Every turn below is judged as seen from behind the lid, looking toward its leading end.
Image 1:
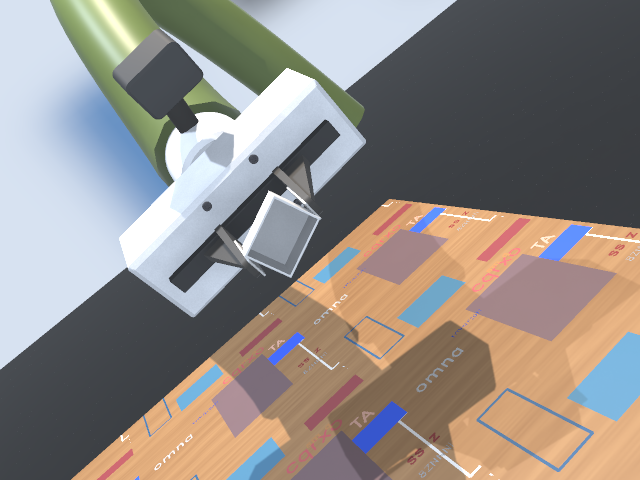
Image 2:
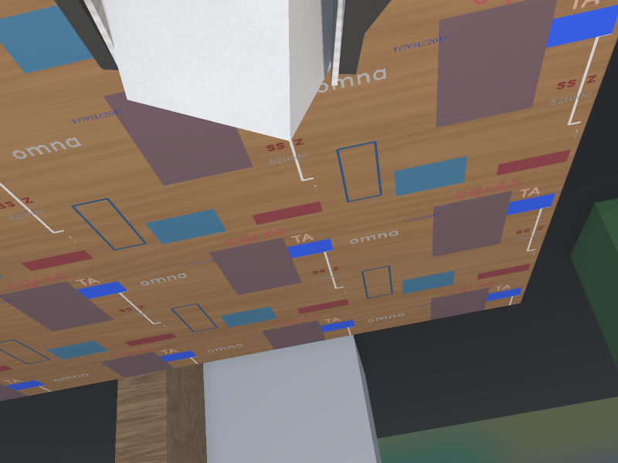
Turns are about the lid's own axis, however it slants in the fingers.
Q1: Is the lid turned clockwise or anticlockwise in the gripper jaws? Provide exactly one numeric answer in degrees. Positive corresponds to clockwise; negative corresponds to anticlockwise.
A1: 19
